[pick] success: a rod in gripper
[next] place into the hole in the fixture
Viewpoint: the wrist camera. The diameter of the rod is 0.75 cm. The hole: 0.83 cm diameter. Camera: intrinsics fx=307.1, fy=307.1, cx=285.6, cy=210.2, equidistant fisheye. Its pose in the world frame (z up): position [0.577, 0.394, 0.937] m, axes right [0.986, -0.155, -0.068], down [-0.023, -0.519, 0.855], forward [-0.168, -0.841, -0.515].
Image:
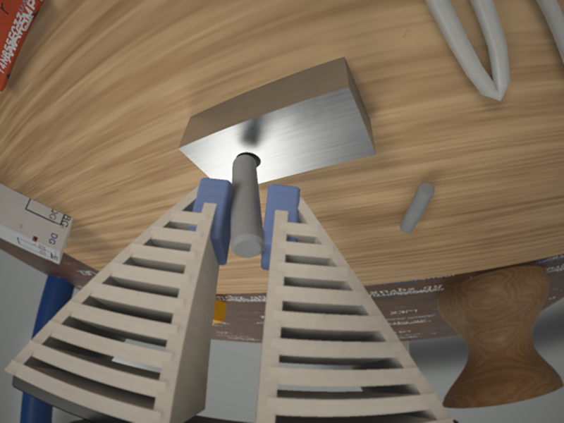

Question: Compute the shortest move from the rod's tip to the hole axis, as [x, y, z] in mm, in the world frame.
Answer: [0.1, -2.6, 0.0]

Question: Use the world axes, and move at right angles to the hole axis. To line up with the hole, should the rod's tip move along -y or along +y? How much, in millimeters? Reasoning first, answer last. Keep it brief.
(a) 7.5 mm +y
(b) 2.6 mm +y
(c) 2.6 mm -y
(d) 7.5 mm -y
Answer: Move right ≈ 1.0 mm, along [0.93, -0.37, 0.00]
Move farther from the camera ≈ 2.4 mm, along [-0.37, -0.93, 0.00]
y: 1.0 × -0.37 + 2.4 × -0.93 = -2.6 mm
So: c

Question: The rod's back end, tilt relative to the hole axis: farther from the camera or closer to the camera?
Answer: closer

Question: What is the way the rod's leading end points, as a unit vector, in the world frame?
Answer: [-0.24, -0.29, -0.93]

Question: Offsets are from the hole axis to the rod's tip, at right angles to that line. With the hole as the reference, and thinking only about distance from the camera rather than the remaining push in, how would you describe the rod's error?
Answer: Closer to the camera than the target

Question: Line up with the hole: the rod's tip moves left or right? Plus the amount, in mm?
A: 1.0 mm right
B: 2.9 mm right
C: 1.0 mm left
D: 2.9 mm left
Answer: A

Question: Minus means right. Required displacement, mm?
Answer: -1.0 mm

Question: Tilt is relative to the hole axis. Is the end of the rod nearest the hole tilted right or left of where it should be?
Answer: left

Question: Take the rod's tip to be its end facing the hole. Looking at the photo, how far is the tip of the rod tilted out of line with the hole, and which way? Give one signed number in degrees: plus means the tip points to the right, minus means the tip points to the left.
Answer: -7°
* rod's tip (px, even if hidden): (244, 164)
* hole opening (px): (248, 160)
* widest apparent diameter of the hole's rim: 26 px
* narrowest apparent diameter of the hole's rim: 16 px
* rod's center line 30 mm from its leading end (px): (246, 231)
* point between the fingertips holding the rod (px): (250, 200)
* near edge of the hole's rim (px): (249, 152)
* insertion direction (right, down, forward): [0.07, -0.85, 0.51]
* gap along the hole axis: 3.5 mm
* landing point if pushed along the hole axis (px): (245, 155)
